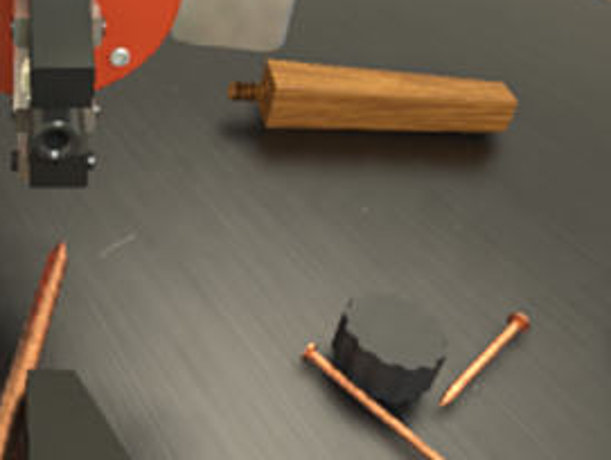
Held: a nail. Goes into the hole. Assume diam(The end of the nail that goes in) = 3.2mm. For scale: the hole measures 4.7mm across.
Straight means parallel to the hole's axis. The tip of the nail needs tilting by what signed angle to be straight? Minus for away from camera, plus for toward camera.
+10.8°

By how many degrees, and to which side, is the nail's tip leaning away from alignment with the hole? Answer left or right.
12.7 degrees, right
